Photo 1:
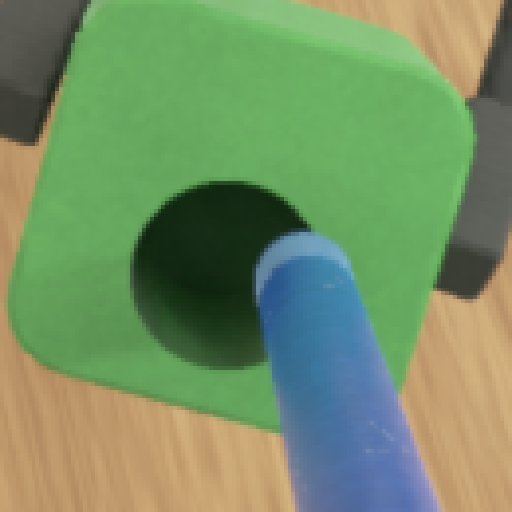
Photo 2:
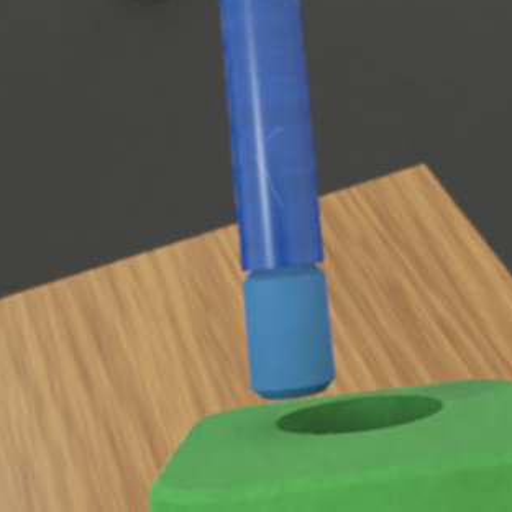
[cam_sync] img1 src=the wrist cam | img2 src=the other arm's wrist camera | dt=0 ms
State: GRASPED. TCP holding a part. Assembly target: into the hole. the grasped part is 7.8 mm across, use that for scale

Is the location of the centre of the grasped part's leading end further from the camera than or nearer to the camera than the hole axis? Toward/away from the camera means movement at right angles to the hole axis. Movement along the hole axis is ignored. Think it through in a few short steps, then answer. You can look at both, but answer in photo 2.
Leading end at (294, 393), hole at (359, 413)
Gap along the axis ≈ 2.7 mm
Pushed straight in, it lands at (297, 425)
Its miss has a component of 4.1 px nearer to the camera
Scale that way ≈ 2.2 px/mm
Offset = 4.1 / 2.2 = 1.9 mm
So: nearer

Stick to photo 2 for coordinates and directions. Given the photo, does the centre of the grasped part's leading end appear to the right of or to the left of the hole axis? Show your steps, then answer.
Leading end at (294, 393), hole at (359, 413)
Gap along the axis ≈ 2.7 mm
Pushed straight in, it lands at (297, 425)
Its miss has a component of 63.5 px to the left
Scale that way ≈ 10.91 px/mm
Offset = 63.5 / 10.91 = 5.8 mm
So: left
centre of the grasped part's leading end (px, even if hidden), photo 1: (303, 278)
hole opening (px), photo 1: (226, 276)
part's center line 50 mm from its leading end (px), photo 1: (341, 418)
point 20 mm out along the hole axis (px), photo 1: (231, 322)
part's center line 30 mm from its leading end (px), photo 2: (265, 73)
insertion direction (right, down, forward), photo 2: [0.10, 0.98, -0.18]
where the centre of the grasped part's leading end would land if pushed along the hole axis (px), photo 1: (301, 273)

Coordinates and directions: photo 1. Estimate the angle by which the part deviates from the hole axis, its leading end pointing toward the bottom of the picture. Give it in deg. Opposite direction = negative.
0
